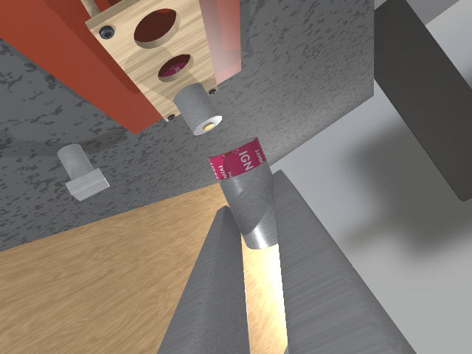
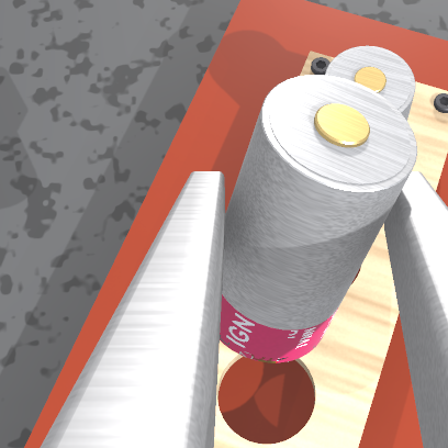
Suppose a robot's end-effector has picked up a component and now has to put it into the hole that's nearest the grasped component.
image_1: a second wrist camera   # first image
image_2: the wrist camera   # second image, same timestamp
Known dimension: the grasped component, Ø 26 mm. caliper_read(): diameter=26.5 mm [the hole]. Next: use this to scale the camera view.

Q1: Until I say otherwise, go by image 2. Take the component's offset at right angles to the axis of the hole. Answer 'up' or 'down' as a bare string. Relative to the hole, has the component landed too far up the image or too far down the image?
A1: down
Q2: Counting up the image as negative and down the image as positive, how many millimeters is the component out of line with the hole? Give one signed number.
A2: +2.2 mm
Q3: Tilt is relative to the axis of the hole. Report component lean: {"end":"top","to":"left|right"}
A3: {"end":"top","to":"right"}
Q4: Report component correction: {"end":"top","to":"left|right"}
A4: {"end":"top","to":"left"}
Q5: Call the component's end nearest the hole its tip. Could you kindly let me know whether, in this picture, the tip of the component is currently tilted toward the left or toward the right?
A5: The tip is tilted toward the left.
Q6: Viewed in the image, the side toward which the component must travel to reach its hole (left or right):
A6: Right
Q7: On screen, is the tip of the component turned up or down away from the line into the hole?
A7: down
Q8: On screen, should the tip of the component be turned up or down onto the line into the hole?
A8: up
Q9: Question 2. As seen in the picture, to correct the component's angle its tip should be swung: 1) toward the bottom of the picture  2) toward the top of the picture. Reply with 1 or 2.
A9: 2
